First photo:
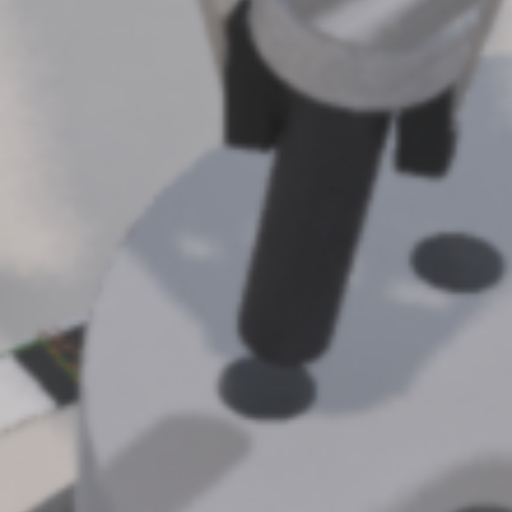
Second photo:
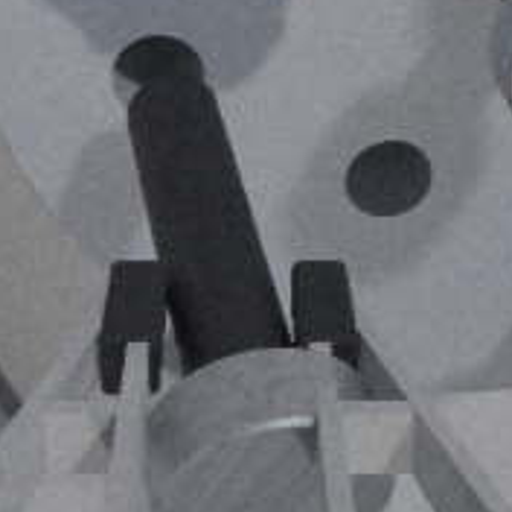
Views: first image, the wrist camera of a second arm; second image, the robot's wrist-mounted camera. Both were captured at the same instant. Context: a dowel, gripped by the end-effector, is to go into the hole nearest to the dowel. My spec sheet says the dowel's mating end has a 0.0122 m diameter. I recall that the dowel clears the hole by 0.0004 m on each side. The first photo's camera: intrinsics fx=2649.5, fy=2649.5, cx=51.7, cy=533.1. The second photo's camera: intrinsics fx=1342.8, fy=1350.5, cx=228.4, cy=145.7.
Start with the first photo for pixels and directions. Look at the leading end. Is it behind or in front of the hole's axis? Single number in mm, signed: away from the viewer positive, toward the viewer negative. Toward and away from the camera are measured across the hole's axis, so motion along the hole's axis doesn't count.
-0.3
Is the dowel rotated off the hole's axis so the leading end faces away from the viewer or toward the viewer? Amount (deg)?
11° away
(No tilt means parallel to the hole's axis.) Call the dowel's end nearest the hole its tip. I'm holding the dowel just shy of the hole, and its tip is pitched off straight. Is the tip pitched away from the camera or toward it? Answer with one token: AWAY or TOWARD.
AWAY
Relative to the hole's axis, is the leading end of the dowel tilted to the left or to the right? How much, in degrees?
5° left
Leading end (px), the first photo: (284, 328)
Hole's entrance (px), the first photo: (266, 387)
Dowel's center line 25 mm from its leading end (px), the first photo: (317, 197)
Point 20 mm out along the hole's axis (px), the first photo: (279, 266)
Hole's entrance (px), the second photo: (158, 77)
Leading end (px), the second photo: (172, 113)
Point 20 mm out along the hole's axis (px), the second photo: (163, 149)
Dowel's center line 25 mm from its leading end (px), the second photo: (206, 242)
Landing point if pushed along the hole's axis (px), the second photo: (169, 77)
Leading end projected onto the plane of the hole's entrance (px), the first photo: (278, 390)
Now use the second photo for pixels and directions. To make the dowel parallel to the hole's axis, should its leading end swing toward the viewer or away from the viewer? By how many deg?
10° away
